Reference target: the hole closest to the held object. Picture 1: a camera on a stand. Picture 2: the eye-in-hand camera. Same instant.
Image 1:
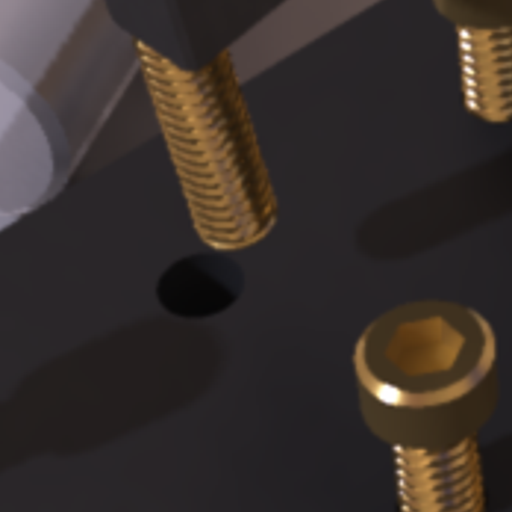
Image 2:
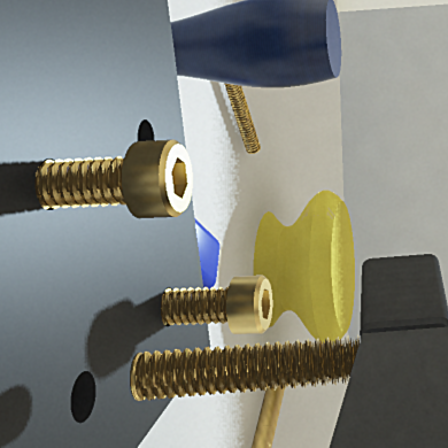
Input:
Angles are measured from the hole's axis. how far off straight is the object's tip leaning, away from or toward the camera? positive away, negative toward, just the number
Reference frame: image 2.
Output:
-6°
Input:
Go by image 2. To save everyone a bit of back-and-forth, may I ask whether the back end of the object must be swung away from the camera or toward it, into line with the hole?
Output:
Toward
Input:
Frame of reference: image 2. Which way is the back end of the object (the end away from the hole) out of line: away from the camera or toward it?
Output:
Away from the camera
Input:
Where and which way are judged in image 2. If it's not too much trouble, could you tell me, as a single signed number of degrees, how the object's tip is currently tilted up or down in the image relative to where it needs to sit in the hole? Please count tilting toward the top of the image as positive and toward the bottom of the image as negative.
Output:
-3°
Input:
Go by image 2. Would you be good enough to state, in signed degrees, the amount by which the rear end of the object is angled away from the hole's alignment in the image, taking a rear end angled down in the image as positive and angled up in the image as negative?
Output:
-3°
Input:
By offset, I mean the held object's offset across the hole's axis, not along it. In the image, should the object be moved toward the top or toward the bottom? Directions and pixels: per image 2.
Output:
Bottom
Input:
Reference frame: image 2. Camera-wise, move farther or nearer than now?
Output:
Farther
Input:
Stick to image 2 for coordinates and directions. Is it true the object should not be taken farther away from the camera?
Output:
No
